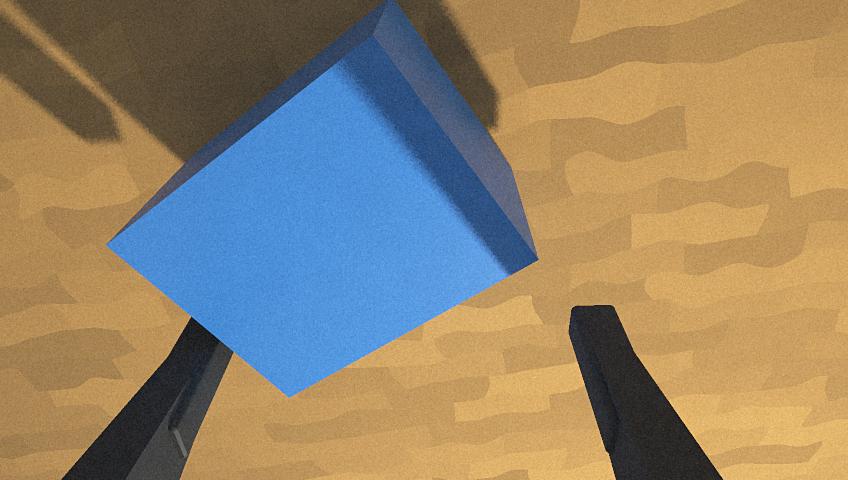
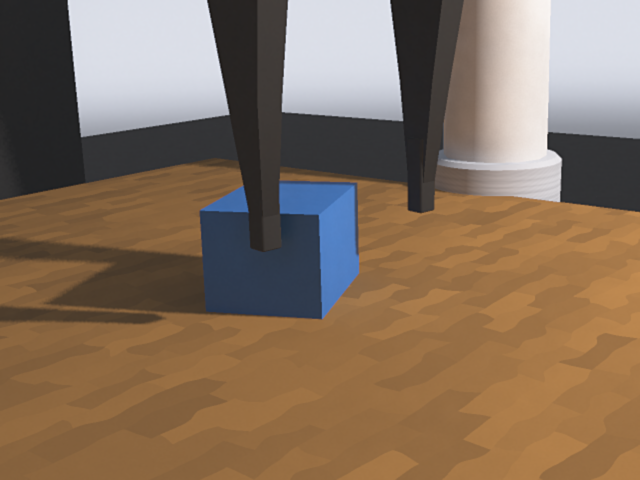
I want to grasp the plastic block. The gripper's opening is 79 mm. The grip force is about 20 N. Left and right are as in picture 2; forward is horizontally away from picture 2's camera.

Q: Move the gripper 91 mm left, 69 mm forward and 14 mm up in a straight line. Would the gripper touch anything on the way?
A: Yes
